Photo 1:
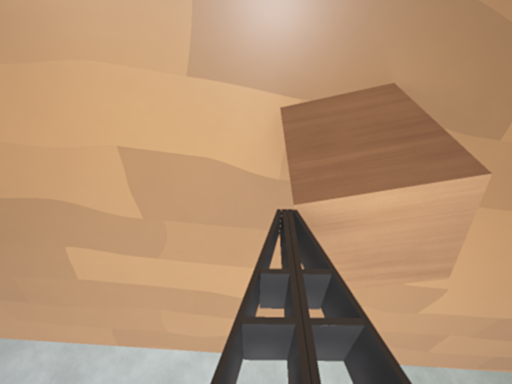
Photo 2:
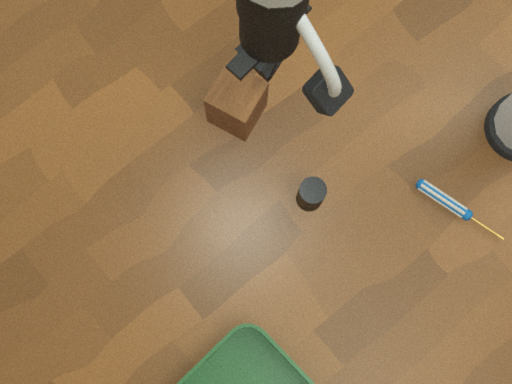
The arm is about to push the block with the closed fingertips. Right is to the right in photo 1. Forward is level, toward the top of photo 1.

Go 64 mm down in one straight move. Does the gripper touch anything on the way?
Yes
